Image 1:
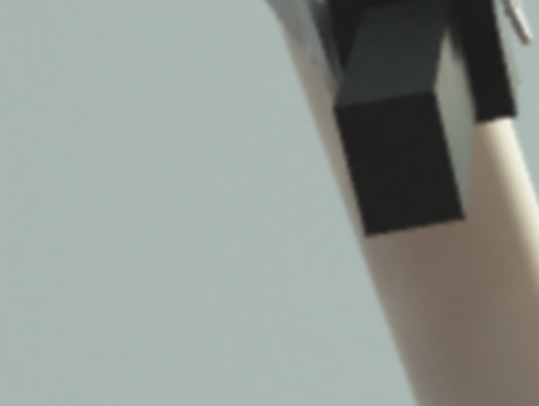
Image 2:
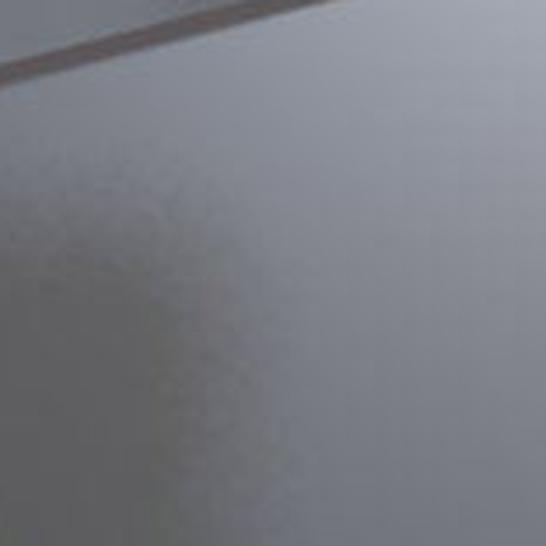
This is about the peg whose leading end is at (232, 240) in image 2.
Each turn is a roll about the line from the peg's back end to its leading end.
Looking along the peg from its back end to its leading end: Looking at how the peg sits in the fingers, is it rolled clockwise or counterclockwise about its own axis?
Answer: counterclockwise
